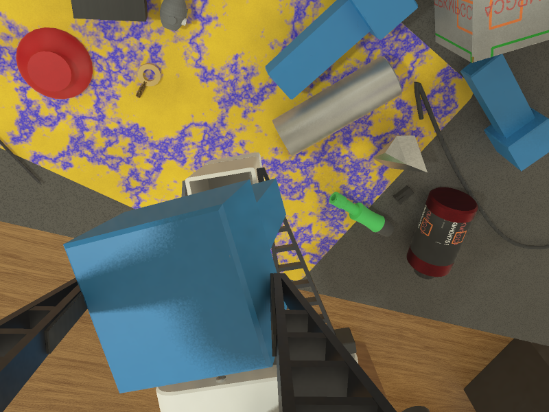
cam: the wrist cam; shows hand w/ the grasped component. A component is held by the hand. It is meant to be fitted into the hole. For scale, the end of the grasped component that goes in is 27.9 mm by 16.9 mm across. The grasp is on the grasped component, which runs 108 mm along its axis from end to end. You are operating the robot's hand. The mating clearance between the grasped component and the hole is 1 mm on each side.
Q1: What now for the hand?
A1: Tilt the component's back end 7.7° to the right, pivoting on its tip. Twist it 6.3° clockwise, as seen from its back end. Move the component 14.1 mm to the left and 1.3 mm toward the top of the picture. Then slide it straight in.
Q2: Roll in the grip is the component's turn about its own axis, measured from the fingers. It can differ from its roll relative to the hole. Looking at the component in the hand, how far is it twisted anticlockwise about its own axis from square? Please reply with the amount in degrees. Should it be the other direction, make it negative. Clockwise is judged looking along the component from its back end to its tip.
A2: 17.2
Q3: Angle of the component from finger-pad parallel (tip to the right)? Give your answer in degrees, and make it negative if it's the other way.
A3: 9.1
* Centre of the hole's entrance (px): (223, 195)
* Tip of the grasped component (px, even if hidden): (252, 203)
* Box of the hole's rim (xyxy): [189, 171, 257, 219]
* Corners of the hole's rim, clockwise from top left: (189, 181), (251, 171), (257, 210), (196, 219)
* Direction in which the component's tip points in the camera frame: [0.14, -0.23, 0.96]
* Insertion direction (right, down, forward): [0.01, -0.21, 0.98]
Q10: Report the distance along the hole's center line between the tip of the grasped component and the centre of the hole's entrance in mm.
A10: Can't tell exactly when looking along the axis: about 2 to 25 mm. A look from the side would help.
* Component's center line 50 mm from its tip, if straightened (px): (245, 231)
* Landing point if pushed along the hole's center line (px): (253, 198)
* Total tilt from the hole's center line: 7.8°
